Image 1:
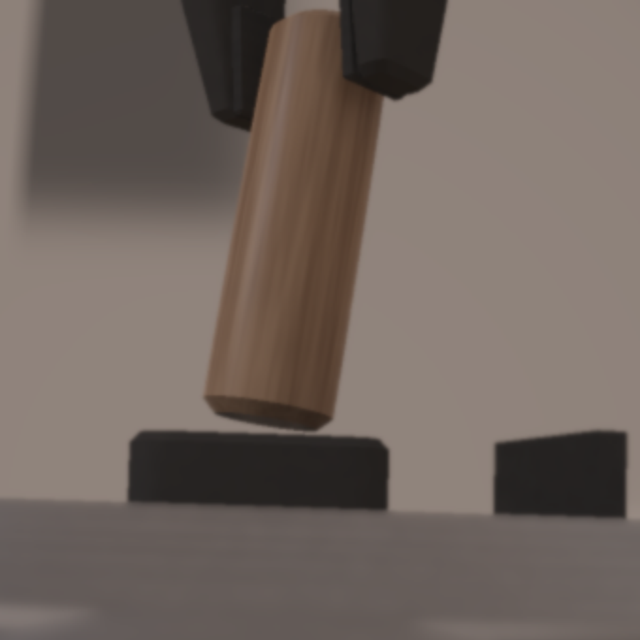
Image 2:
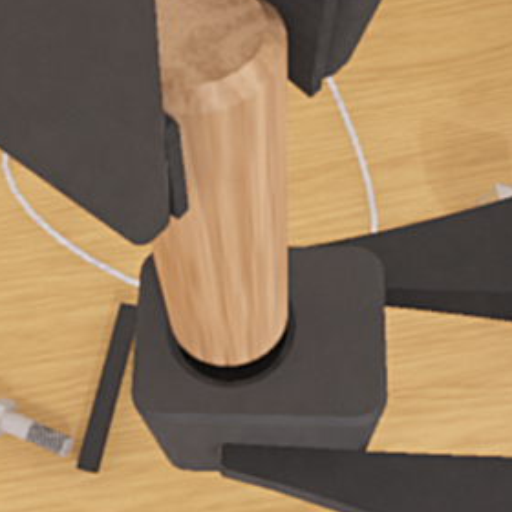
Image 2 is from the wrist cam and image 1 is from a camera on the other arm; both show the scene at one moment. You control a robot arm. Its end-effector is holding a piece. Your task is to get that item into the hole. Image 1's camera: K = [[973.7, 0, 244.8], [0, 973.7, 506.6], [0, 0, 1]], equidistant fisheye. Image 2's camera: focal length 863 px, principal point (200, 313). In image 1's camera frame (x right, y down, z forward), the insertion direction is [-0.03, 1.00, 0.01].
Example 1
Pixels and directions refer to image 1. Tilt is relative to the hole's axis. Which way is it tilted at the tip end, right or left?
left
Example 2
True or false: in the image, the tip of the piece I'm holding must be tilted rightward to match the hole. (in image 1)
True
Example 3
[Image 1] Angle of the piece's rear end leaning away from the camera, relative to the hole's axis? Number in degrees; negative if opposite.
1
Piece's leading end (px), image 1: (265, 422)
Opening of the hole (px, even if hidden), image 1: (264, 445)
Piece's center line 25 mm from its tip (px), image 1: (293, 258)
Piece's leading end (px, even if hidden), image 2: (229, 317)
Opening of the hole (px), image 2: (230, 324)
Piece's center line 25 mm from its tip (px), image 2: (218, 235)
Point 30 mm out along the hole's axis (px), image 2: (218, 252)
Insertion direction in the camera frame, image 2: [0.09, 0.35, 0.93]
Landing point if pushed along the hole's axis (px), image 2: (230, 324)
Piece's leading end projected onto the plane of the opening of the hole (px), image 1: (265, 445)
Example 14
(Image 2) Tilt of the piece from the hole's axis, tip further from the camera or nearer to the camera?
Nearer
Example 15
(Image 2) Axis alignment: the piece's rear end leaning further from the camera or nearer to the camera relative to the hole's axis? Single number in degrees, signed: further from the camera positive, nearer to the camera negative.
8
